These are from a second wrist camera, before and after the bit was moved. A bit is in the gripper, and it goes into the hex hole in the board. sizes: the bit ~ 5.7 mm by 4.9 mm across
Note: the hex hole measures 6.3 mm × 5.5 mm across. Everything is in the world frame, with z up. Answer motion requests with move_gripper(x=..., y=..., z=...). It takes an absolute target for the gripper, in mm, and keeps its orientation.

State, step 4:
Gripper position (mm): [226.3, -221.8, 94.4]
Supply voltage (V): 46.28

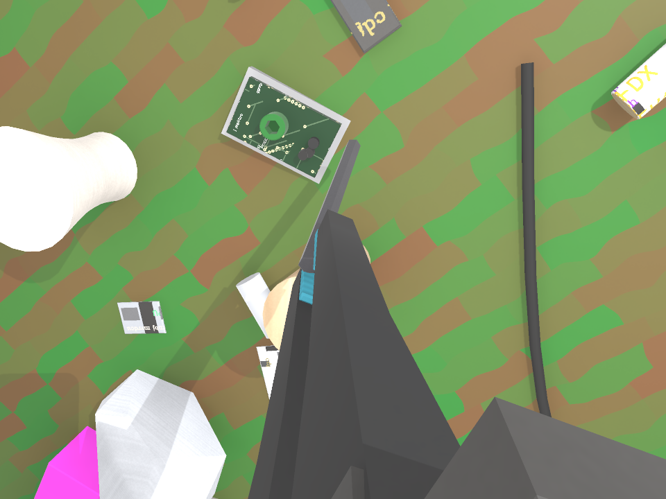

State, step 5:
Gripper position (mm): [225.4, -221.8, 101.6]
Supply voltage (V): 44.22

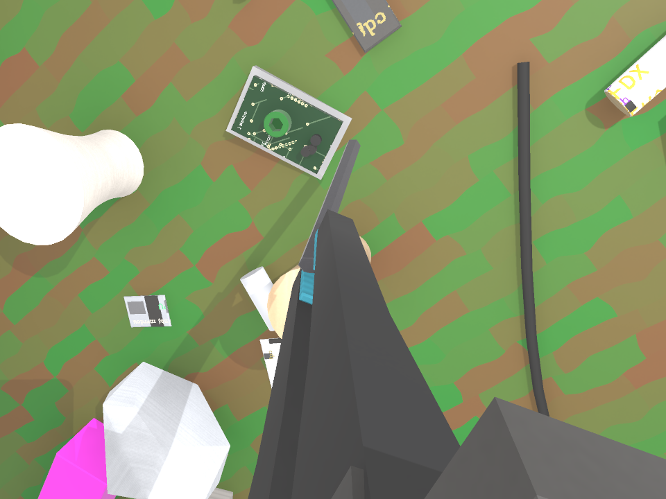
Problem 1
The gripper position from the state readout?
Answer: [225.4, -221.8, 101.6]

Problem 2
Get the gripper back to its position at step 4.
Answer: move_gripper(x=226.3, y=-221.8, z=94.4)

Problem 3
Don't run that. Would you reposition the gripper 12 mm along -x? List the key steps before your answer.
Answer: Now at [225.4, -221.8, 101.6]
Move by [-12.0, 0.0, 0.0]
x: 225.4 - 12.0 = 213.4
y: -221.8 + 0.0 = -221.8
z: 101.6 + 0.0 = 101.6
Final answer: move_gripper(x=213.4, y=-221.8, z=101.6)
